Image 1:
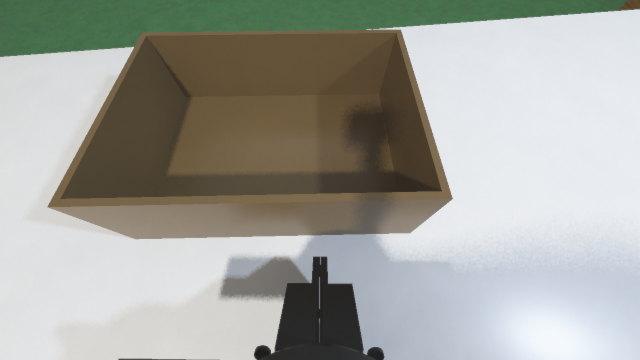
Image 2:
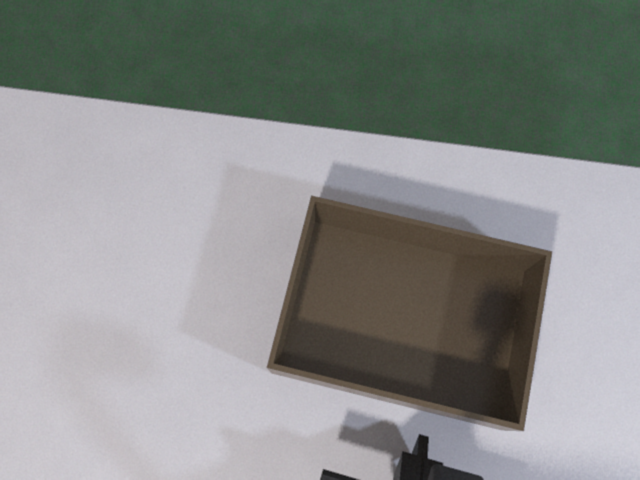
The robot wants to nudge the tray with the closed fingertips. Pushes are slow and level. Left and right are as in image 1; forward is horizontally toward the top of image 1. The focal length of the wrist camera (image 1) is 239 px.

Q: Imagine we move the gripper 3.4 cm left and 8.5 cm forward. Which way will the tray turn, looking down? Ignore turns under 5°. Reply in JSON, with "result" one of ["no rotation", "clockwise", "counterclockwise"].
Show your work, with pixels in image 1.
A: The push goes from (319, 272) to (273, 149).
In image 1, it goes mostly up.
The center of mass is at (275, 138). Projected to the push's height, it's at (276, 143).
The push's line passes through the center of mass.
Pushing up, through the center of mass, slides it with almost no turn.
Answer: {"result": "no rotation"}
